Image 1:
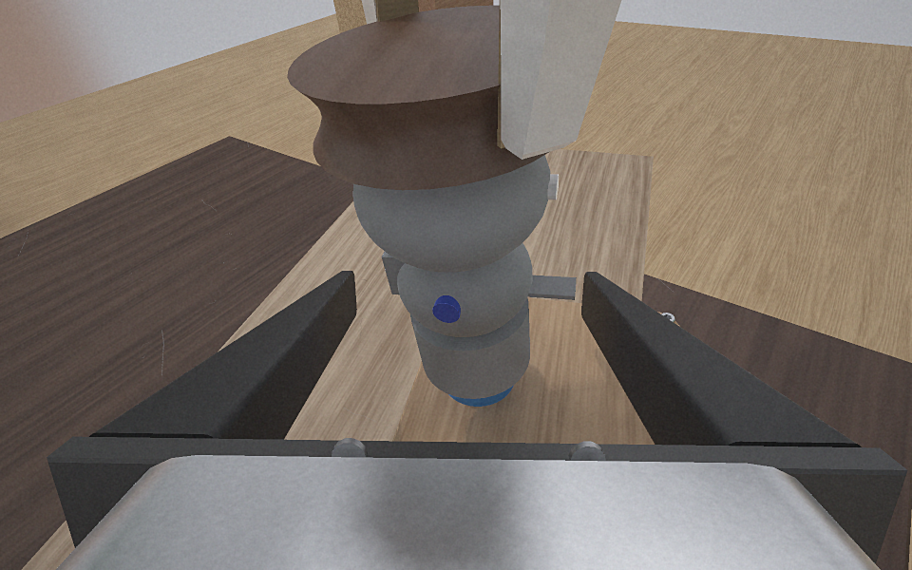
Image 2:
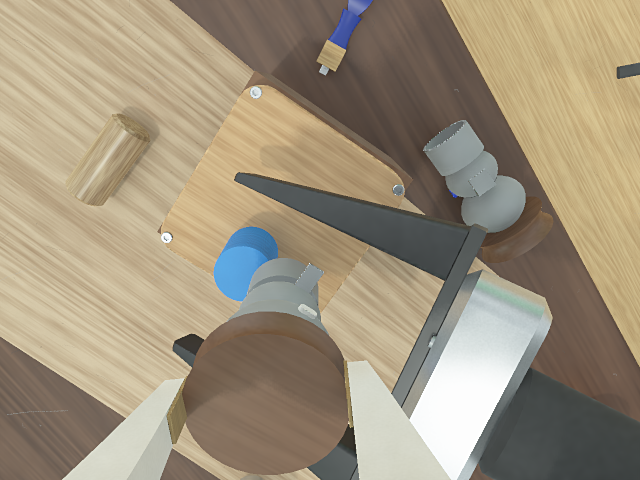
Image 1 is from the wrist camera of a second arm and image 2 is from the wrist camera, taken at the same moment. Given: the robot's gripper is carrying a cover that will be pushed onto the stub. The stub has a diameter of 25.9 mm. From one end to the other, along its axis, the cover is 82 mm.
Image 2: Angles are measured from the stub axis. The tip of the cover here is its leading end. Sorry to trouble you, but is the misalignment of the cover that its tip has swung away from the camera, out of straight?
No
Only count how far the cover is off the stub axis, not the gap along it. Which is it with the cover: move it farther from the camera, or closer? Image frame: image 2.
Move it closer to the camera, 2 mm.
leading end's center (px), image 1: [475, 354]
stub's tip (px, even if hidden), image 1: [474, 309]
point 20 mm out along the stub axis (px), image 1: [471, 259]
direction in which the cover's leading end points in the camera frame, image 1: [0.12, 0.74, 0.66]
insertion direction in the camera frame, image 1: [0.07, 0.76, 0.65]
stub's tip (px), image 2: [243, 274]
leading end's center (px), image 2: [284, 289]
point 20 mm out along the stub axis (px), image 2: [236, 291]
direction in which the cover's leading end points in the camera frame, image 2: [0.00, -0.34, 0.94]
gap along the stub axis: 1 mm
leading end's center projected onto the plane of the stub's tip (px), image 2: [284, 288]
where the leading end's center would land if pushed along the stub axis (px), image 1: [476, 356]
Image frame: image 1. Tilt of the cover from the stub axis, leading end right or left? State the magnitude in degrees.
right, 3°
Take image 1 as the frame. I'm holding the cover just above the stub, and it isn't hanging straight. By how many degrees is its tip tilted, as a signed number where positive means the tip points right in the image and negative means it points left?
3°
